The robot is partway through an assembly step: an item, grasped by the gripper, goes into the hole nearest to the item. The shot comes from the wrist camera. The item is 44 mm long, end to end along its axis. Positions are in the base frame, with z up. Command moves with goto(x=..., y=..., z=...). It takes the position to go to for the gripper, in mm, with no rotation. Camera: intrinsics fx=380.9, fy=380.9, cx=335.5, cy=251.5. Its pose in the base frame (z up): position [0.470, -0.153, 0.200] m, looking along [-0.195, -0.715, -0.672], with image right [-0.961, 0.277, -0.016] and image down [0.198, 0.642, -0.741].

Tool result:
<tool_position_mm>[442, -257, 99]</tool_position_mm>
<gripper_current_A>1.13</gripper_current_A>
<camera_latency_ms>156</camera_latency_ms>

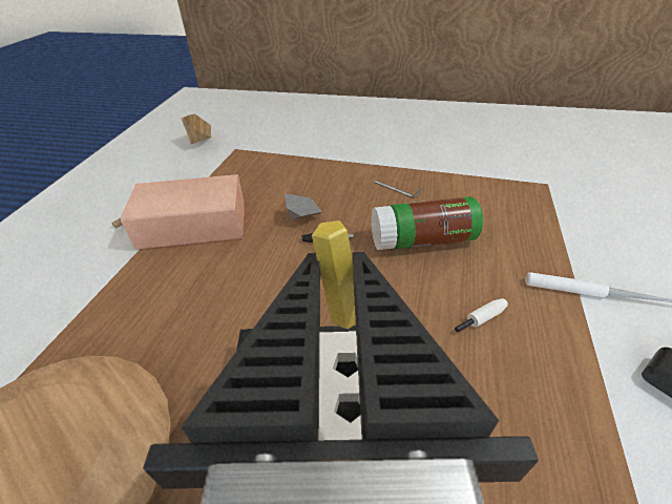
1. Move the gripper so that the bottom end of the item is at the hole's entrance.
goto(x=442, y=-257, z=65)
